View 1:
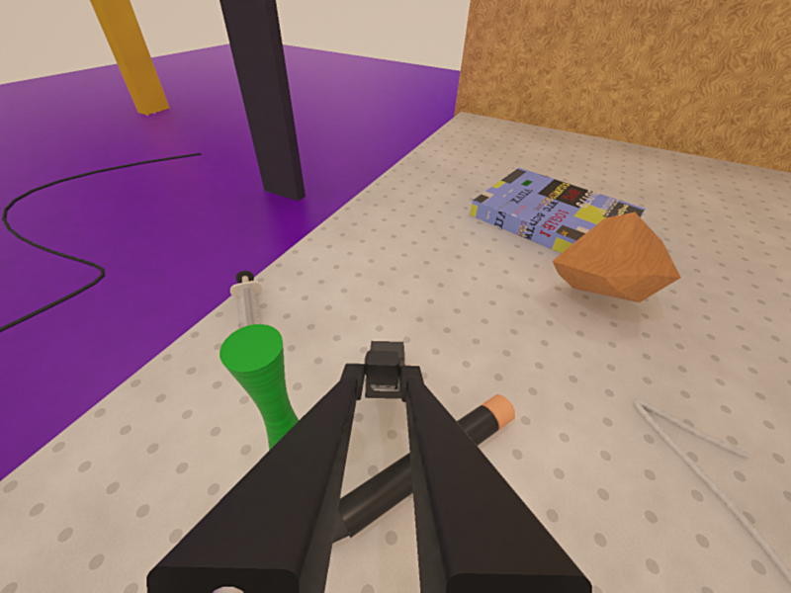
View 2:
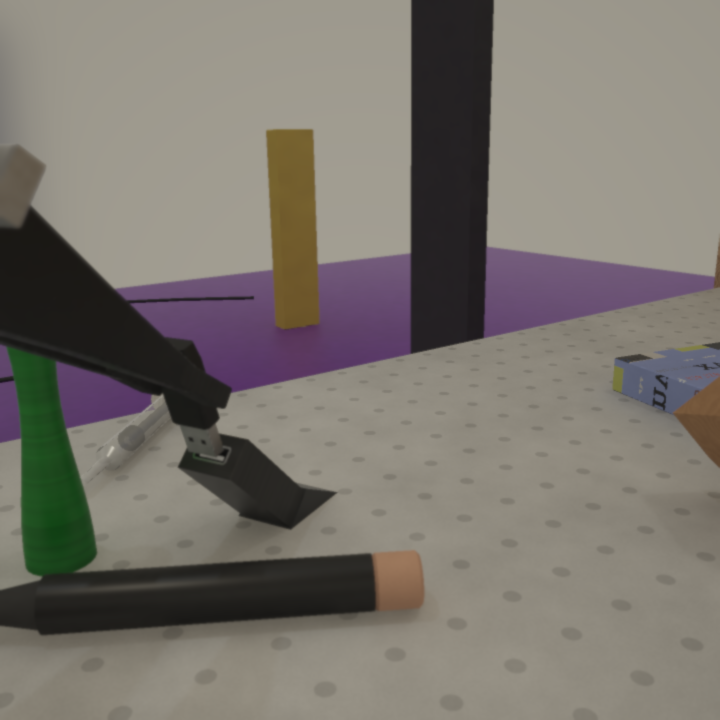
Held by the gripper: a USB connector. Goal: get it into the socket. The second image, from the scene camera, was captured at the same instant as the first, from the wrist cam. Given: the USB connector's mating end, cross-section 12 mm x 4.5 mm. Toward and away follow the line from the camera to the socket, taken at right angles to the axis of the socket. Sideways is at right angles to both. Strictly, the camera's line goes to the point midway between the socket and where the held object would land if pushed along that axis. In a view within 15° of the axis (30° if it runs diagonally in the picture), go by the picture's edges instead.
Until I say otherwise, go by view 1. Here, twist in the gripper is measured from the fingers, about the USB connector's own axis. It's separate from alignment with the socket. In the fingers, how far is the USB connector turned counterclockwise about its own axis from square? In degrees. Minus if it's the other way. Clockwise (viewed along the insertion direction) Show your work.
Across its tip, its midline runs from [371, 384] to [394, 385]
Square in the fingers, that would run from [371, 385] to [394, 385]
So it's rolled about 1° clockwise
Answer: -1
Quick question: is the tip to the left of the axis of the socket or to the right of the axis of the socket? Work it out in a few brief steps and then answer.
Tip at [383, 385], socket at [386, 384]
Gap along the axis ≈ 1.2 mm
Pushed straight in, it lands at [383, 384]
Its miss has a component of 2.9 px left
Scale that way ≈ 1.88 px/mm
Offset = 2.9 / 1.88 = 1.5 mm
Answer: left
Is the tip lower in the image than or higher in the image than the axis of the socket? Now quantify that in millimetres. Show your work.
Tip at [383, 385], socket at [386, 384]
Gap along the axis ≈ 1.2 mm
Pushed straight in, it lands at [383, 384]
Its miss has a component of 0.1 px toward the bottom of the picture
Scale that way ≈ 1.9 px/mm
Offset = 0.1 / 1.9 = 0.1 mm
Answer: 0.1 mm lower
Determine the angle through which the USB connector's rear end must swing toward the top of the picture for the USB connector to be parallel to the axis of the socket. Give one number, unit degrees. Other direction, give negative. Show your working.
Tip at [383, 385]
30 mm back along its center line: [382, 366]
If it were straight, that would be at [382, 400]
The difference has a component of 32.3 px toward the top of the picture
At about 2.24 px/mm, that's 32.3 / 2.24 = 14.4 mm
Its rear end leans asin(14.4 / 30) = 29° that way, so its tip points toward the bottom of the picture
Answer: -29
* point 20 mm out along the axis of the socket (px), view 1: [385, 394]
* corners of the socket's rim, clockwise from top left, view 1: [374, 379], [398, 380], [397, 389], [374, 389]
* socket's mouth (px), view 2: [211, 452]
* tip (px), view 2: [206, 450]
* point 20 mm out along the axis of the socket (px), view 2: [179, 426]
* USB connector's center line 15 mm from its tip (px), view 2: [193, 413]
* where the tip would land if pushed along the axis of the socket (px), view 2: [208, 452]
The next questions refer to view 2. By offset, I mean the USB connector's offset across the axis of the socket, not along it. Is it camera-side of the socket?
No.
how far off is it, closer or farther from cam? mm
farther, 1.4 mm
